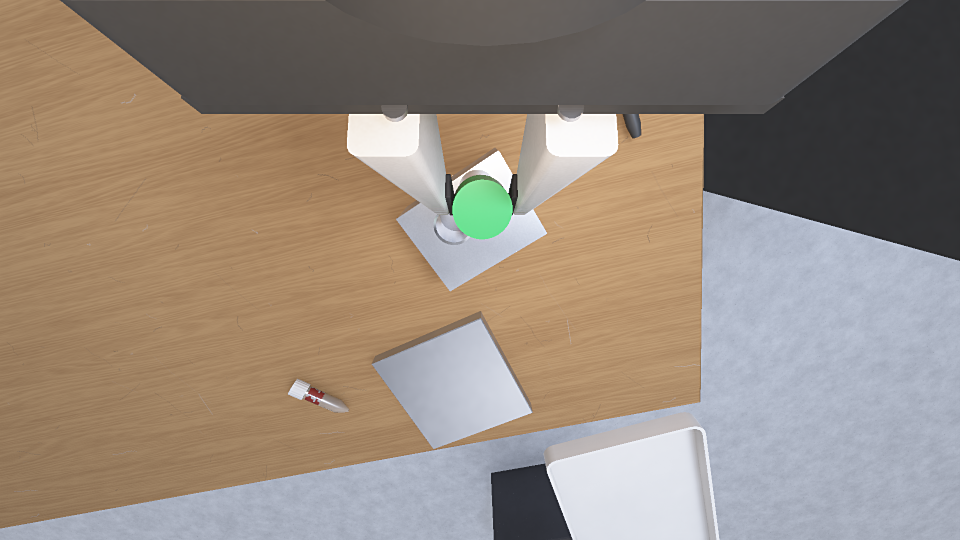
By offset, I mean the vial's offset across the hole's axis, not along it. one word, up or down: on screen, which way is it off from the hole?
up
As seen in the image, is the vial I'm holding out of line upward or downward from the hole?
upward
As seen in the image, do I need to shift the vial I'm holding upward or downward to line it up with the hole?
downward
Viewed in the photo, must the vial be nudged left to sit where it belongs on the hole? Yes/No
Yes
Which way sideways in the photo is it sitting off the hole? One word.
right
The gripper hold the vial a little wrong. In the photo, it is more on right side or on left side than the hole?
Right side
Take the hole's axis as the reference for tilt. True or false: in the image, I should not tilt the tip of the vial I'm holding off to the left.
True
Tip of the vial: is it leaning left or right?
Left.
